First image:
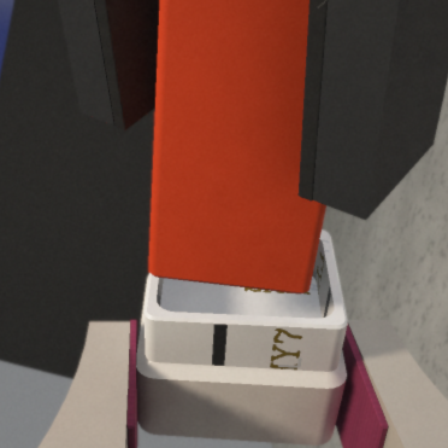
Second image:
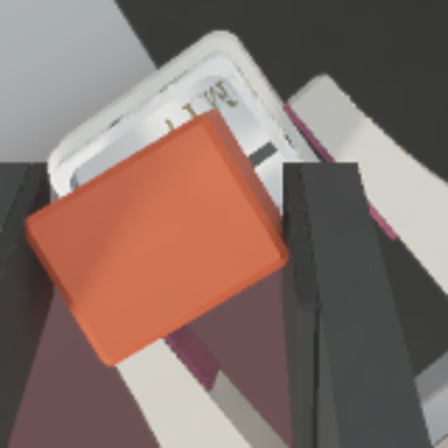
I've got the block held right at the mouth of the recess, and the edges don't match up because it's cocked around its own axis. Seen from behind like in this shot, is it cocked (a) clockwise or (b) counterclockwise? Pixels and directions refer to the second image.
a

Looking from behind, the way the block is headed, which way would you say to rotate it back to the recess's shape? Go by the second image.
Counterclockwise.

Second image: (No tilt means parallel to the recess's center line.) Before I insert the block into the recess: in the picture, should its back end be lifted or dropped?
Dropped

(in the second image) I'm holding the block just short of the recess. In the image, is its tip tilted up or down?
Down

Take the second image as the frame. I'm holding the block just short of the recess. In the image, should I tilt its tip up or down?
Up

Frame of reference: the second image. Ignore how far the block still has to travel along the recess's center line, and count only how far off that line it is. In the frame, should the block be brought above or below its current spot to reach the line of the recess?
Above

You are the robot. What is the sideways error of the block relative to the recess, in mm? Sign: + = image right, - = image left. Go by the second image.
-1.0 mm

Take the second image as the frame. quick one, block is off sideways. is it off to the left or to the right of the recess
to the left

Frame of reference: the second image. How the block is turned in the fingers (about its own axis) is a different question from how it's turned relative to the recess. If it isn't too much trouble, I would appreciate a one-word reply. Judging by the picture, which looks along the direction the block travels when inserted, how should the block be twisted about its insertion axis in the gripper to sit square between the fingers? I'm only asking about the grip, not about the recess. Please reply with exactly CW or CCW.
CW
